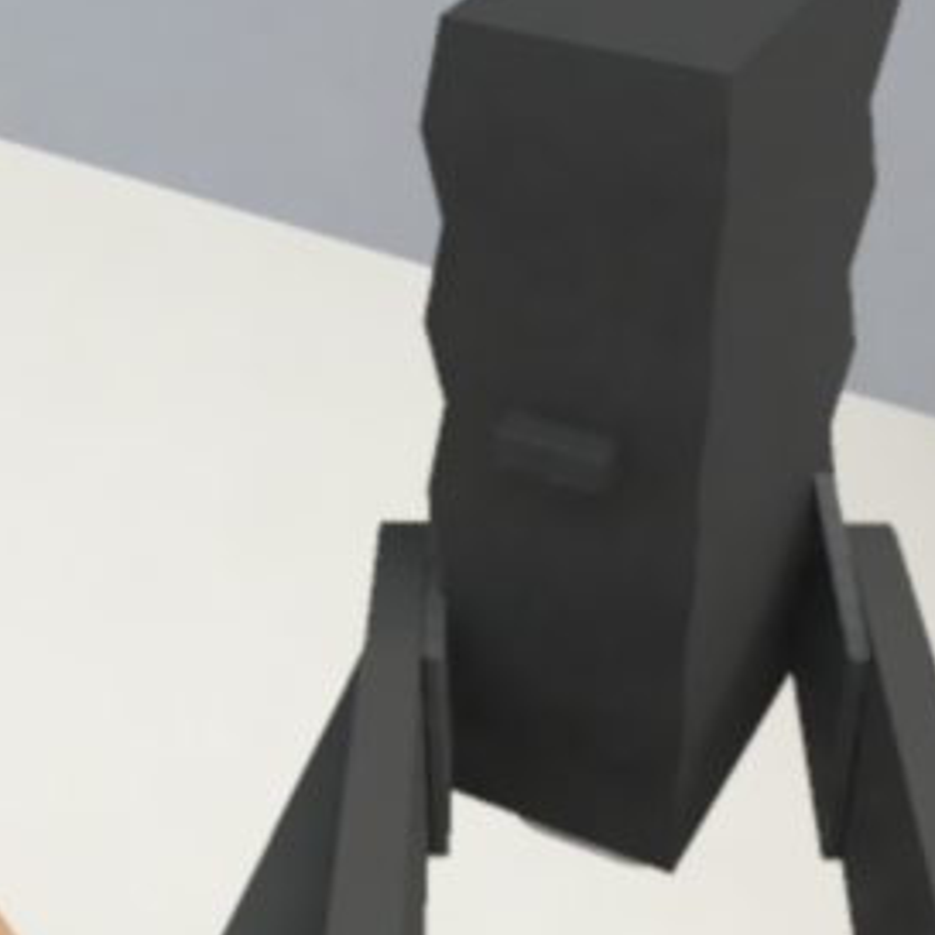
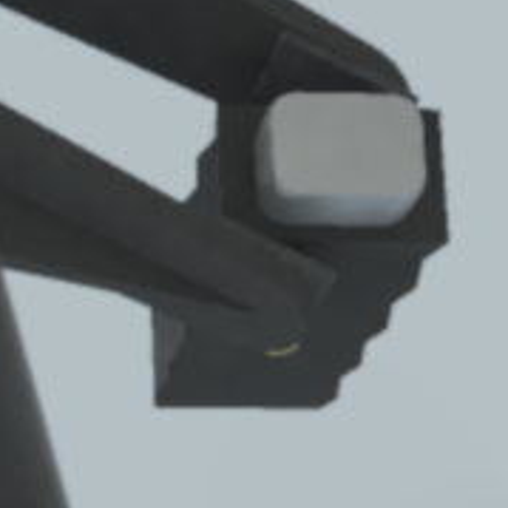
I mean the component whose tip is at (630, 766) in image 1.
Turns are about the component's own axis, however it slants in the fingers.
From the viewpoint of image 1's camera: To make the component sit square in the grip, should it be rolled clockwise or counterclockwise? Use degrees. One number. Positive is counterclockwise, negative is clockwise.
27
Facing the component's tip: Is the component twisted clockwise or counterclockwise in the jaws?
Counterclockwise
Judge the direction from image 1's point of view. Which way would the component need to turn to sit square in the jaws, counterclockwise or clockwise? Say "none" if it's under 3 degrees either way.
Counterclockwise
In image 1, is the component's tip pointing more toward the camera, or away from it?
Away
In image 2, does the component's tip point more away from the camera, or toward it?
Toward
